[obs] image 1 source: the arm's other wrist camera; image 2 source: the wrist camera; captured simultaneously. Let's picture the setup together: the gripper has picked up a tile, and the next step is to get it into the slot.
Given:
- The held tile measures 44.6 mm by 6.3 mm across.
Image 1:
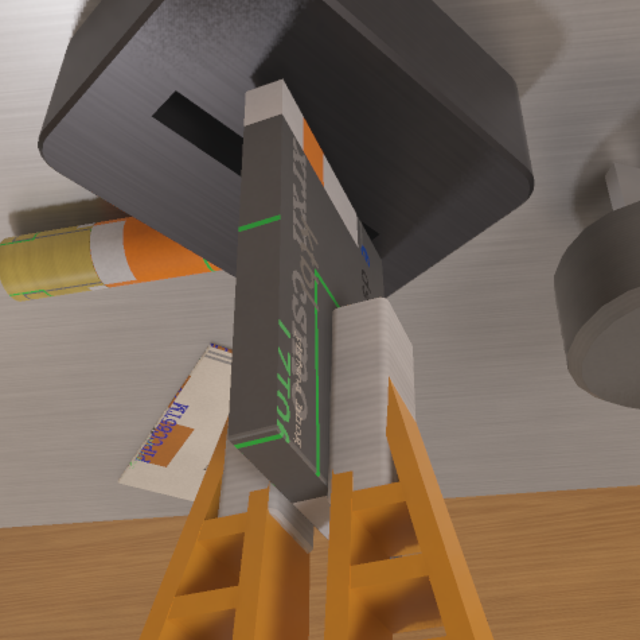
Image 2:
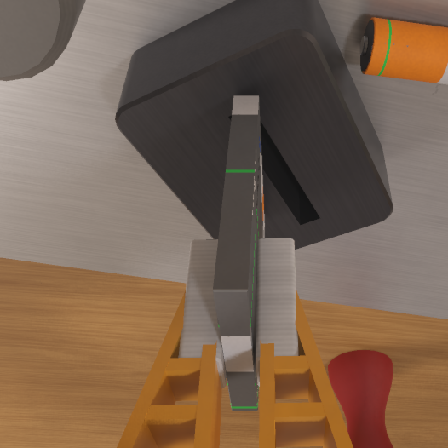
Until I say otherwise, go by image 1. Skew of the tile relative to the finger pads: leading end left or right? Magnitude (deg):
left, 1°
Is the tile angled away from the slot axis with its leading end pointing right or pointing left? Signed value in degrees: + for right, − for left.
-2
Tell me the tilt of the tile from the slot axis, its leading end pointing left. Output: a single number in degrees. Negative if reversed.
2
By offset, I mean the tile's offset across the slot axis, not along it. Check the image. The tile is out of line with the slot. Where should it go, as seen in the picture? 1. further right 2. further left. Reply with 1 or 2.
2
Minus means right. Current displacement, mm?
-8 mm
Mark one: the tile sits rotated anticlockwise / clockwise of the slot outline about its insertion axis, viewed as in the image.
clockwise
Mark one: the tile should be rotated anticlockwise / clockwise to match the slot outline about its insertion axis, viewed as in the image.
anticlockwise
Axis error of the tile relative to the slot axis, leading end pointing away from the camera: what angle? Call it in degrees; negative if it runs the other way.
-2
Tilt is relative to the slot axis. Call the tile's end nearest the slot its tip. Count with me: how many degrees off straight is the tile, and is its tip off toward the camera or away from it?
2 degrees, toward the camera.
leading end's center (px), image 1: [320, 184]
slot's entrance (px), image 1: [273, 179]
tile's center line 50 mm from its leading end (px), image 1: [325, 431]
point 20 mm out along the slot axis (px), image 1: [267, 263]
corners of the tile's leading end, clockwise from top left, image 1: [245, 91], [282, 78], [381, 260], [351, 268]
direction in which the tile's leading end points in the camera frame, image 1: [-0.05, -0.82, 0.57]
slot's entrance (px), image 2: [278, 172]
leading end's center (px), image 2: [250, 166]
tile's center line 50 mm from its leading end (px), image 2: [241, 309]
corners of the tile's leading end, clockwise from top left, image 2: [233, 95], [259, 95], [264, 224], [244, 224]
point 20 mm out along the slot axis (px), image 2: [279, 223]
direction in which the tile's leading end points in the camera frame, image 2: [0.01, -0.76, 0.65]
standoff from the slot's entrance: 1 mm
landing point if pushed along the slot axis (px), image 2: [251, 164]
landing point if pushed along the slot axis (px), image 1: [321, 179]
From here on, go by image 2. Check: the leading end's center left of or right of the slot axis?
left
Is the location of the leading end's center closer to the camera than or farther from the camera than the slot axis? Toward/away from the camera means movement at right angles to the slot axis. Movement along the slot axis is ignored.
closer
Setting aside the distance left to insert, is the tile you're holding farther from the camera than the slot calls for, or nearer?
Nearer
